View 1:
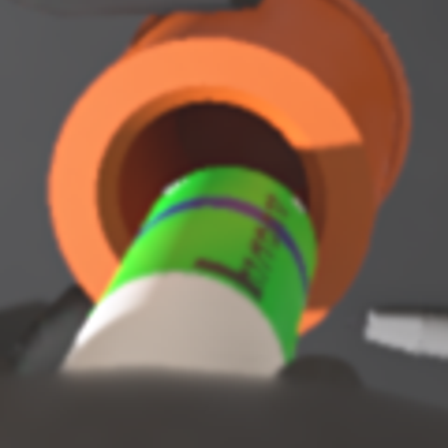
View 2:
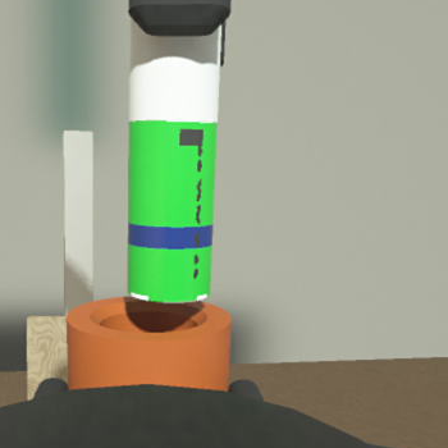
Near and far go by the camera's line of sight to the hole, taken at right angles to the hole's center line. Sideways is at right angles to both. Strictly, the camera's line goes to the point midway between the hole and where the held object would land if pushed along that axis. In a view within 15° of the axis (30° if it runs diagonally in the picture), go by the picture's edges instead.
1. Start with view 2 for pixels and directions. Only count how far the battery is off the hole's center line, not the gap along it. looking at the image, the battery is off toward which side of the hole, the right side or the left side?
the right side

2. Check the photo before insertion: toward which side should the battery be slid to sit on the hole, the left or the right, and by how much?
The left, 3.4 mm

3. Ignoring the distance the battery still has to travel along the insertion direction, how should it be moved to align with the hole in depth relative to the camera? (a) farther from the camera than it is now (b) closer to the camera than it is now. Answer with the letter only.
b

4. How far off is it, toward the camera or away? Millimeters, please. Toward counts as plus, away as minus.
-2.1 mm
